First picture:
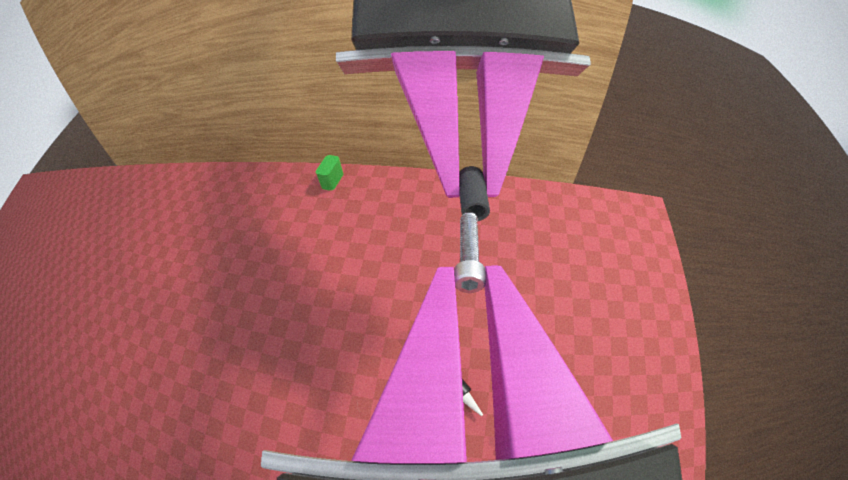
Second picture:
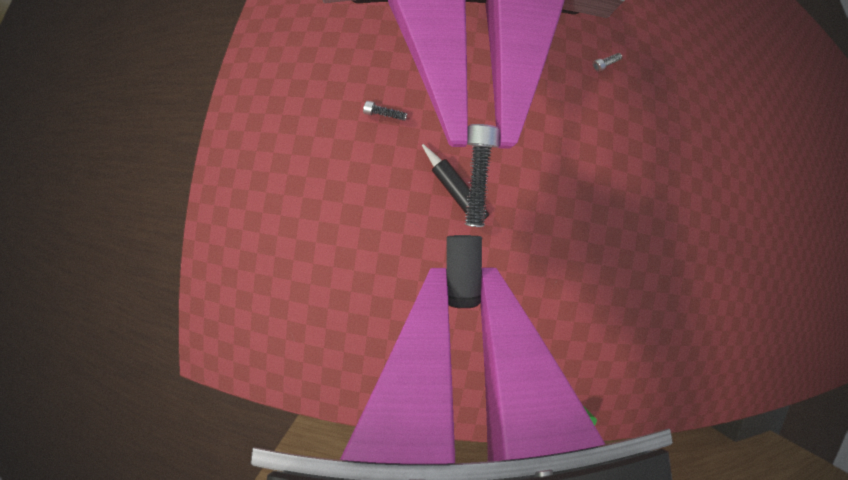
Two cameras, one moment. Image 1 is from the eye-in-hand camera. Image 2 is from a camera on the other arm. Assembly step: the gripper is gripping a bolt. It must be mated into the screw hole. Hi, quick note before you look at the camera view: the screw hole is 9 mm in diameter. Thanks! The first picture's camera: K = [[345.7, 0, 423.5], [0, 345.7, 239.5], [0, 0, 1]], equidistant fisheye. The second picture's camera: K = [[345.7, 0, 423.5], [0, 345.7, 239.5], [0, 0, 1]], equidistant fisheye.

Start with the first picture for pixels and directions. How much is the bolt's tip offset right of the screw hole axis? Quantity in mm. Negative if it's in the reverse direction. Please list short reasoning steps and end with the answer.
Tip at [468, 218], screw hole at [475, 212]
Gap along the axis ≈ 4.2 mm
Pushed straight in, it lands at [467, 212]
Its miss has a component of 7.8 px left
Scale that way ≈ 2.16 px/mm
Offset = 7.8 / 2.16 = 3.6 mm
So: -3.6

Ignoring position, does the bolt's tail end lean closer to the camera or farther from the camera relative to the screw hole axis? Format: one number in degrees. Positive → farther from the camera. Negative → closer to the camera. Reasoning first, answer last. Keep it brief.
If it were straight, the bolt would be seen about 49° from end-on
It's seen about 42° from end-on
Its tail end leans 49 - 42 = 7° closer to the camera, so its tip points farther from the camera
So: -7

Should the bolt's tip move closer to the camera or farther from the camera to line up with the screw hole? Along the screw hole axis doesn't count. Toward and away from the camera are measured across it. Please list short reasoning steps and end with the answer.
The first picture: tip at [468, 218], screw hole at [475, 212]
The second picture: tip at [474, 225], screw hole at [464, 236]
Let g be the gap along the axis, d the offset away from the first picture's camera, and s the offset to the right in the first picture
s ≈ -3.6 mm
In the first picture it looks 2.3 mm out along the axis: 0.74 g + 0.67 d + 0.01 s = 2.3
In the second picture it looks 4.1 mm out along the axis: 1.0 g + 0.07 d - 0.02 s = 4.1
Solving: g = 4.1 mm, d = -1.0 mm
So: farther

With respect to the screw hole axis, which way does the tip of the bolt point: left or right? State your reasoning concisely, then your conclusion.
Tip at [468, 218]
30 mm back along its center line: [469, 270]
If it were straight, that would be at [475, 274]
The difference has a component of 4.9 px left
At about 2.51 px/mm, that's 4.9 / 2.51 = 2.0 mm
Its tail end leans asin(2.0 / 30) = 4° that way, so its tip points right
So: right
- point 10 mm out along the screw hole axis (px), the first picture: [478, 229]
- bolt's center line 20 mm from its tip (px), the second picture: [479, 172]
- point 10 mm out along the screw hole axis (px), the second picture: [464, 209]
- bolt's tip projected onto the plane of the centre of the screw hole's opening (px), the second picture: [474, 236]
